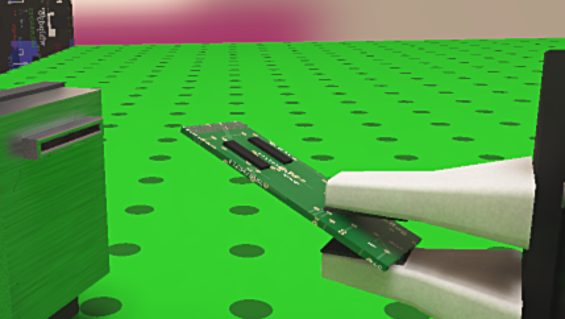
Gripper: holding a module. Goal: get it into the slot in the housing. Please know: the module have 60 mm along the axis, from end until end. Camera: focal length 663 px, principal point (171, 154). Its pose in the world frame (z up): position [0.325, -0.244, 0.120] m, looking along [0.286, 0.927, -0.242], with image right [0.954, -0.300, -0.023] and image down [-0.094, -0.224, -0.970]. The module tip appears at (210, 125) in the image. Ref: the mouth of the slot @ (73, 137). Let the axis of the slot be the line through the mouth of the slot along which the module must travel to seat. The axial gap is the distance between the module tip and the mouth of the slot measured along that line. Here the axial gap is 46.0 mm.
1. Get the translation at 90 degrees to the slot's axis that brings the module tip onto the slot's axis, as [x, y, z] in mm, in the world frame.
[0.2, 0.3, -6.9]

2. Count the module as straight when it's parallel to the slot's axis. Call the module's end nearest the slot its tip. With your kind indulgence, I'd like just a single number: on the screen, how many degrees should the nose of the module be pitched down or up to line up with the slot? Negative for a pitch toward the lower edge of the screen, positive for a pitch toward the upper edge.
-27°

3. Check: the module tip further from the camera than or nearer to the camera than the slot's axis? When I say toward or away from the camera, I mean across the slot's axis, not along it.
Nearer

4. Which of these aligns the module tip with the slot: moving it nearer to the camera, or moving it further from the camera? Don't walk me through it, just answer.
Further

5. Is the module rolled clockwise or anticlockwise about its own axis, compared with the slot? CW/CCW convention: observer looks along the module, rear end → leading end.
Clockwise

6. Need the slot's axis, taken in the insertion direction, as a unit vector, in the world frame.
[-0.72, 0.69, 0.00]

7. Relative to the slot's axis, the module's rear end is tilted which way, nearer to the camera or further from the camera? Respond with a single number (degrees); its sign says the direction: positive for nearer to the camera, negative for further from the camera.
4
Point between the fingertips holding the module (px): (329, 222)
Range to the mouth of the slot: 20.6 cm
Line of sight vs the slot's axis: 56°
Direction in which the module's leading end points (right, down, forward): [-0.74, -0.52, 0.43]
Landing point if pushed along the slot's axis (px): (71, 115)
